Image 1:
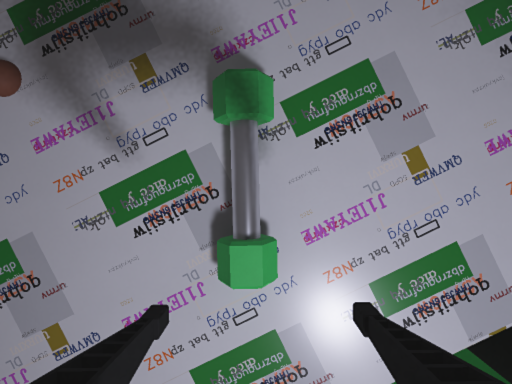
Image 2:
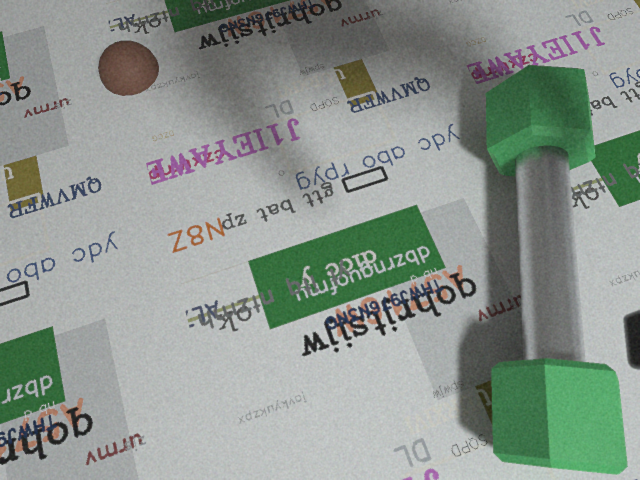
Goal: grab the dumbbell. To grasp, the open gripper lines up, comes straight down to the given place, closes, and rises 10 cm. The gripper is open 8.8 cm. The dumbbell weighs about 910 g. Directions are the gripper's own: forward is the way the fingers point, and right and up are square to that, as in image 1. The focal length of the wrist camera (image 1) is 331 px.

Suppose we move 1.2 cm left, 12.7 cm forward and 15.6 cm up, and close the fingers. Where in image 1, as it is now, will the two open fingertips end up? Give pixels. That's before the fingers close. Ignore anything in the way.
(191, 74) and (294, 72)

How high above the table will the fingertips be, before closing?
2.6 cm

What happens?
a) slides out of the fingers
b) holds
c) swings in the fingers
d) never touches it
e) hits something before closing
a

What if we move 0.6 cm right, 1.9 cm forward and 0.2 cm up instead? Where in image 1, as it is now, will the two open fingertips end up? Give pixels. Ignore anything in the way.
(188, 296) and (352, 294)

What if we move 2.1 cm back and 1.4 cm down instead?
(156, 367) and (366, 364)
